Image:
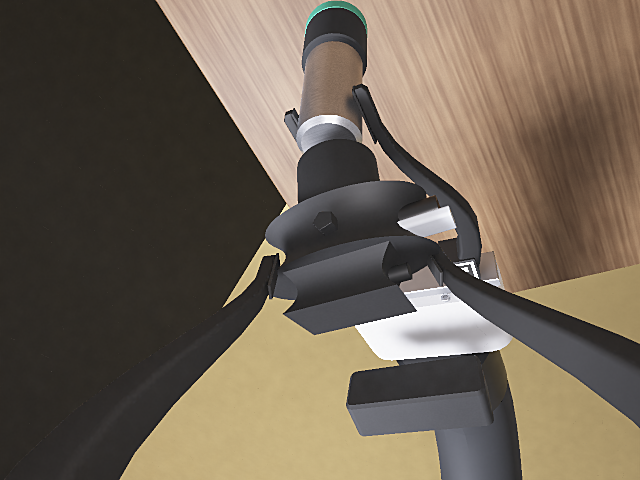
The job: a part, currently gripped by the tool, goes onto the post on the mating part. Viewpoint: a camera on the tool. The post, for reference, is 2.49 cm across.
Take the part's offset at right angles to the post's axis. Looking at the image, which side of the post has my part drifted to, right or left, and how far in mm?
Right, 3.4 mm

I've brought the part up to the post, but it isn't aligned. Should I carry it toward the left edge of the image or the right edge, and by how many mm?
The left edge, 3.4 mm

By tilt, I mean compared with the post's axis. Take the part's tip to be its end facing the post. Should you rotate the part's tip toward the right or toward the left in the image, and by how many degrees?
Toward the right, 6°

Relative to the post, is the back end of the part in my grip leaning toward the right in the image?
Yes

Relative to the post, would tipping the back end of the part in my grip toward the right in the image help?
No

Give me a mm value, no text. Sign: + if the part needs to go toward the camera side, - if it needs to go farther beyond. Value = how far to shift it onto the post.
3.3

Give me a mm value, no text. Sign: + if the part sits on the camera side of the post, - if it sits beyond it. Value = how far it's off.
-3.3
